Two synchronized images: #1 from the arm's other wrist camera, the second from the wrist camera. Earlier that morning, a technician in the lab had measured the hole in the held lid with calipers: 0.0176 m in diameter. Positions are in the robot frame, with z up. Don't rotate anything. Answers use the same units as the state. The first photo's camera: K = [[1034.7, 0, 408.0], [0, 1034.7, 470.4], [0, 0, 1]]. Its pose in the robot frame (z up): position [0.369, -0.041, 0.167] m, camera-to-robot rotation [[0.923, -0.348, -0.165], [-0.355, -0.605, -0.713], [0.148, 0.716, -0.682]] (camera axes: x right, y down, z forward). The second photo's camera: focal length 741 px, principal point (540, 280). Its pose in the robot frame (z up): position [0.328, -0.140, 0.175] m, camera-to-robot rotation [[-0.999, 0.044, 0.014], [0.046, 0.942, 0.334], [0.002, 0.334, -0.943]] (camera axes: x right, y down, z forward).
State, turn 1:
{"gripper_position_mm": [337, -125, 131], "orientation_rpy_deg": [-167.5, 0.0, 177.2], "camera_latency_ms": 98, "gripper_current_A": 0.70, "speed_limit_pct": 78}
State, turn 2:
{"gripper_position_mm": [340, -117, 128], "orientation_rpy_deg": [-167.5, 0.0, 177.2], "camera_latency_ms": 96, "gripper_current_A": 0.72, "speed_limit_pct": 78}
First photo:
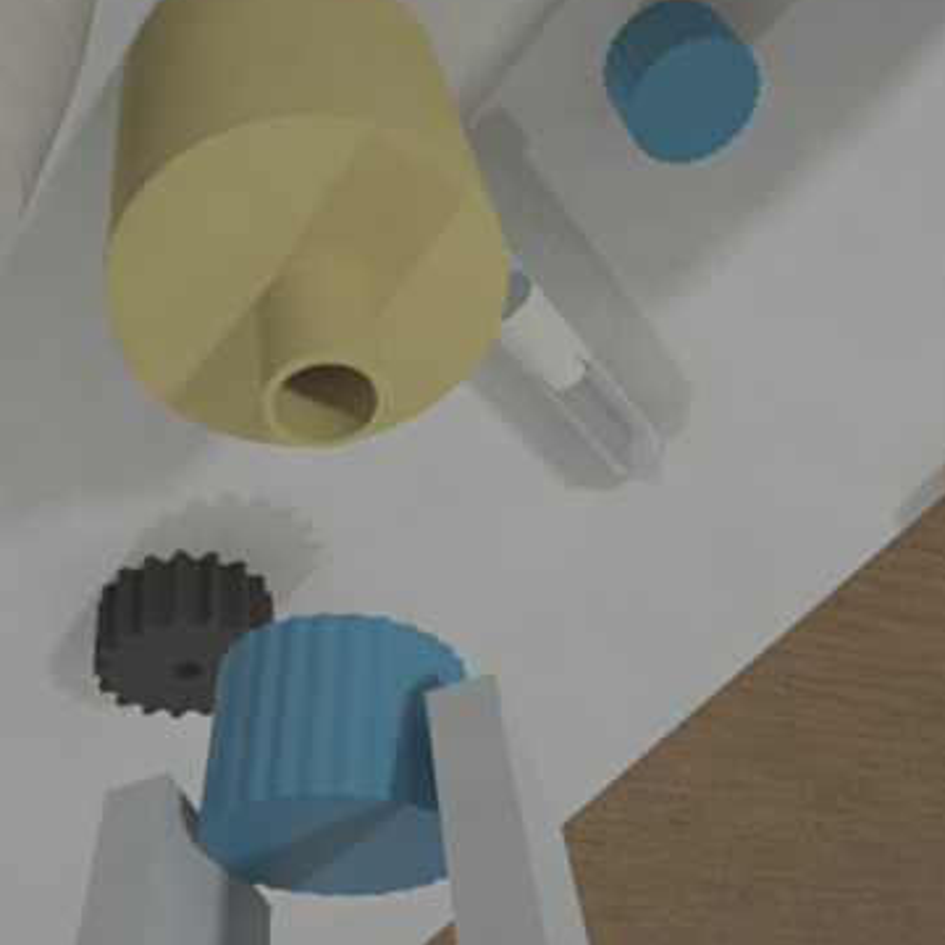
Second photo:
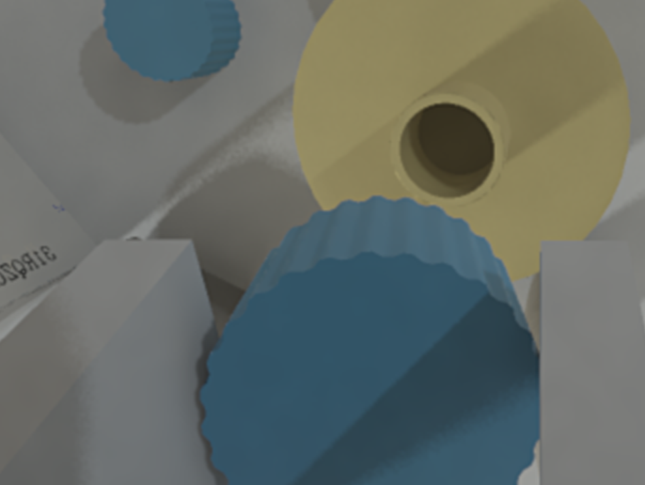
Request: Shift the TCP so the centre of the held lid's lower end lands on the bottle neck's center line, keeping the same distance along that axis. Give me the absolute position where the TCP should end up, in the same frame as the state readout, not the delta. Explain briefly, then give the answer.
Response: Now at [340, -117, 128]
Move by [-1, -7, 0]
x: 340 - 1 = 339
y: -117 - 7 = -124
z: 128 + 0 = 128
So: [339, -124, 128]
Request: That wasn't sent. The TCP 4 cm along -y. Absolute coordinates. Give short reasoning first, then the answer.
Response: Now at [340, -117, 128]
Move by [0, -40, 0]
x: 340 + 0 = 340
y: -117 - 40 = -157
z: 128 + 0 = 128
So: [340, -157, 128]
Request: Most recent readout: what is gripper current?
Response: 0.72 A
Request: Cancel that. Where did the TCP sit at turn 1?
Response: [337, -125, 131]
